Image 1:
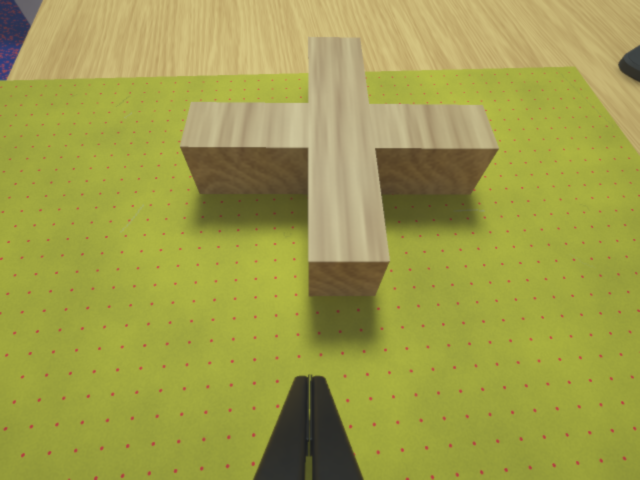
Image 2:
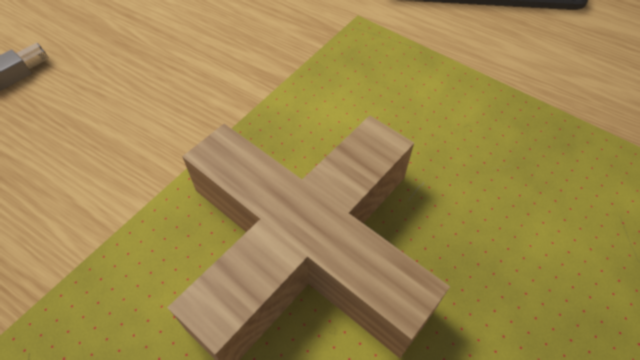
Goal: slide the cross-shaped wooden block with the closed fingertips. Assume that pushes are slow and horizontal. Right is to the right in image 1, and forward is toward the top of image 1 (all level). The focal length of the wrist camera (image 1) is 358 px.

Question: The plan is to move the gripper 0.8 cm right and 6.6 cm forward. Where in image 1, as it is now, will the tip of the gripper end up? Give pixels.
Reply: [330, 222]

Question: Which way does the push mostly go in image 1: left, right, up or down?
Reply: up

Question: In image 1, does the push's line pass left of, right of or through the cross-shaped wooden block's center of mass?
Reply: Through it

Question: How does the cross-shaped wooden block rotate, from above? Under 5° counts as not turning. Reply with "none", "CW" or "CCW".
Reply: none
